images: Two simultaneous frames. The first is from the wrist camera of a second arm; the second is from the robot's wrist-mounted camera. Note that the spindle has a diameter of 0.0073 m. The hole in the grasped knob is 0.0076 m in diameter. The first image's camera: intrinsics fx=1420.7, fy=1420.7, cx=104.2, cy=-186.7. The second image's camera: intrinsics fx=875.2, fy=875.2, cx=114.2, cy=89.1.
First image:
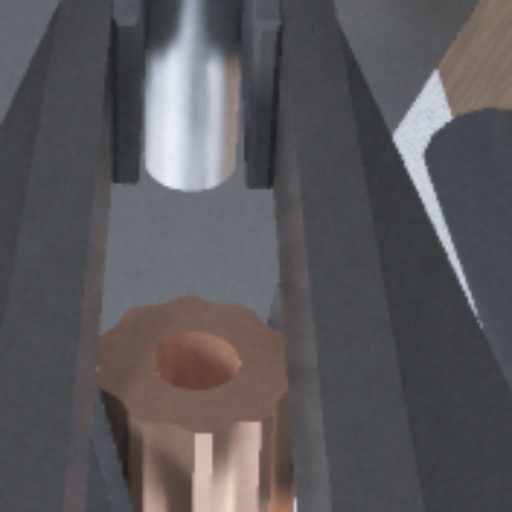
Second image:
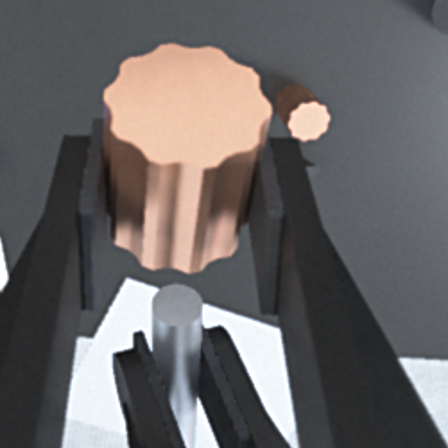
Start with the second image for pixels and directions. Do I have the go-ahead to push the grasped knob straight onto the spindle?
Not yet. Swing the grasped knob's tail end 3° left and 9° to the far side, pivoting on its leading end. Move the grasped knob 1.4 mm to the far side. Then push it straight on.
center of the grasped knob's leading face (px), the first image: (195, 360)
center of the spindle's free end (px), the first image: (190, 160)
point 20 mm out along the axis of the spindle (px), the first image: (184, 342)
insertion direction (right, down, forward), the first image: [0.00, -0.90, -0.44]
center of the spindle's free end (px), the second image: (177, 304)
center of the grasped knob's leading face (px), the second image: (175, 210)
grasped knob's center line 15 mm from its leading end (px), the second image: (183, 134)
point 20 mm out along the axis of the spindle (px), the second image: (179, 206)
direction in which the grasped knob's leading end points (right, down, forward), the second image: [-0.01, 0.67, 0.74]
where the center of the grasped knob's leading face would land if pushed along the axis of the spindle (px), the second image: (173, 313)
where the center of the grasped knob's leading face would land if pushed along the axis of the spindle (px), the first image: (201, 170)
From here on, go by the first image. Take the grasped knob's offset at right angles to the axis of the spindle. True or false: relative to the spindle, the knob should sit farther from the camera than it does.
True
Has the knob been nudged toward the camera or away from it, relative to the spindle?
Toward it
